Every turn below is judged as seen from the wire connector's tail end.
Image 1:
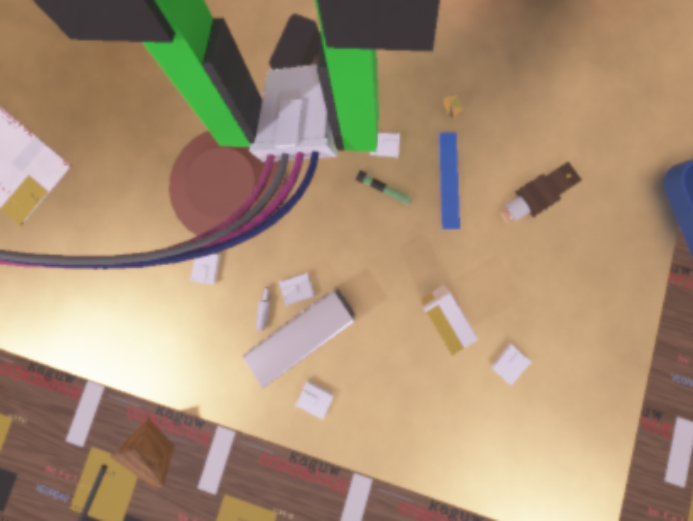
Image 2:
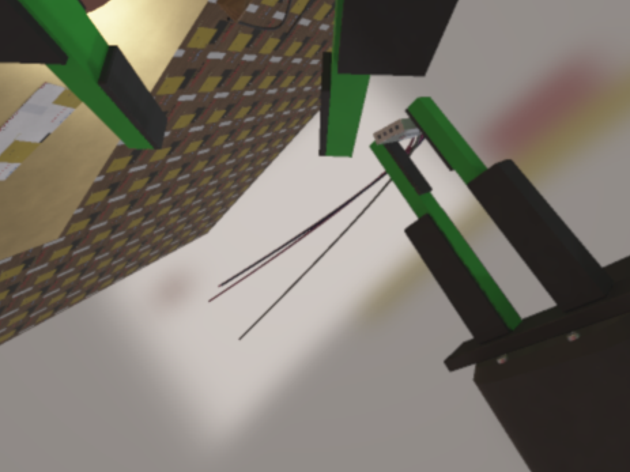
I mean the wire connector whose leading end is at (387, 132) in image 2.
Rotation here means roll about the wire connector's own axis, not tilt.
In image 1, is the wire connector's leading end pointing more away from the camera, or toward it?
Away
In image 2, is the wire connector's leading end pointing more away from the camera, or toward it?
Toward
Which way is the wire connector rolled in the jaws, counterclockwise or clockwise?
Counterclockwise
